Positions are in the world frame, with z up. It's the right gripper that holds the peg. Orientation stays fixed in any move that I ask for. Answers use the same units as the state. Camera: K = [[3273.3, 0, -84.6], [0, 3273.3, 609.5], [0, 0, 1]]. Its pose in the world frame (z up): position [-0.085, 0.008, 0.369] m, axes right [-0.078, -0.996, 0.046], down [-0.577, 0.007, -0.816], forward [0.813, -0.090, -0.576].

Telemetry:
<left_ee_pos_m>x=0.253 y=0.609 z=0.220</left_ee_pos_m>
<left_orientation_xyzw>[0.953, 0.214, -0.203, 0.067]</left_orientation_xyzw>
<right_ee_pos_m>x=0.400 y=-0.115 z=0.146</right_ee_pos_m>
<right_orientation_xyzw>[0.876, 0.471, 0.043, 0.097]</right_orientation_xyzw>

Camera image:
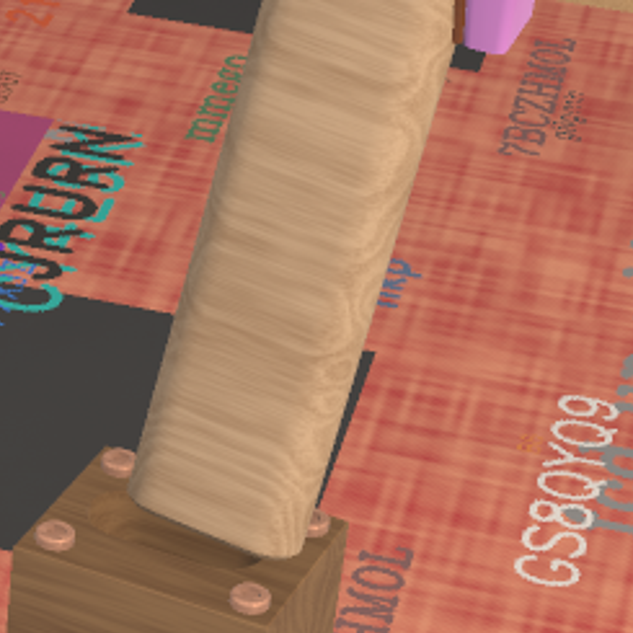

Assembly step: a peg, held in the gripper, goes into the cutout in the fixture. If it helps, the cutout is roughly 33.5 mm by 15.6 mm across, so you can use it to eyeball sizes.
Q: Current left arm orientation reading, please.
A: [0.953, 0.214, -0.203, 0.067]
